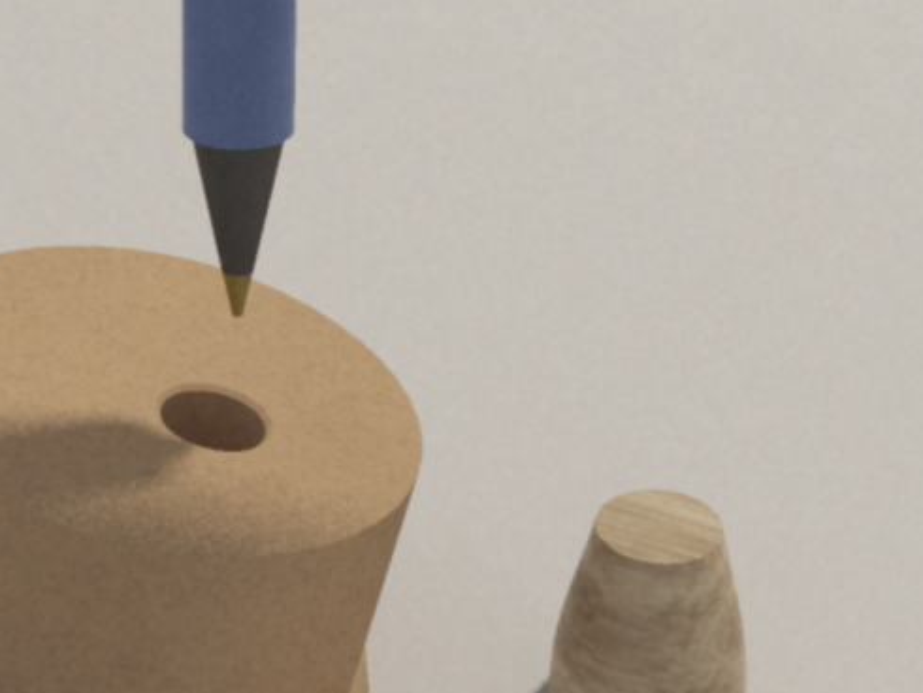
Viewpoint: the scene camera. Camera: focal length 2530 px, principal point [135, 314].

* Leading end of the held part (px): [237, 314]
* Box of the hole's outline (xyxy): [161, 386, 266, 448]
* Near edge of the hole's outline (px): [206, 445]
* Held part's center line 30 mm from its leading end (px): [238, 69]
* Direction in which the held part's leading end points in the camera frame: [0.01, 0.91, 0.42]
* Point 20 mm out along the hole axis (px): [250, 275]
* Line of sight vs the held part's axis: 65.2°
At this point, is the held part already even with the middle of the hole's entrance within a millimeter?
No
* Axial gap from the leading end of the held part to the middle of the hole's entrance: 16.2 mm
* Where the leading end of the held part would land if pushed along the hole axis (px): [207, 429]
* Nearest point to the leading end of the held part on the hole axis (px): [243, 303]
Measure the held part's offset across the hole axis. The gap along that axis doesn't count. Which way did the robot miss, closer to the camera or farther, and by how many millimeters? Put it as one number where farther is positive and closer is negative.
-3.0 mm
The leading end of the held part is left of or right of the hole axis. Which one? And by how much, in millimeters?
Left, 0.4 mm
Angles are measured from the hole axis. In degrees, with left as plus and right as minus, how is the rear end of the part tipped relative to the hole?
+12.8°
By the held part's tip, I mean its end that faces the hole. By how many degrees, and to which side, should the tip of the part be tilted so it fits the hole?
12.8° to the left
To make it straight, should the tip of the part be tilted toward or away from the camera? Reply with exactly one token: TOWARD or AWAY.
AWAY
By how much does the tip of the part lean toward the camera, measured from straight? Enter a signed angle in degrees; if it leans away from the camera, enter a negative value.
4.6°
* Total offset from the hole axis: 3.0 mm
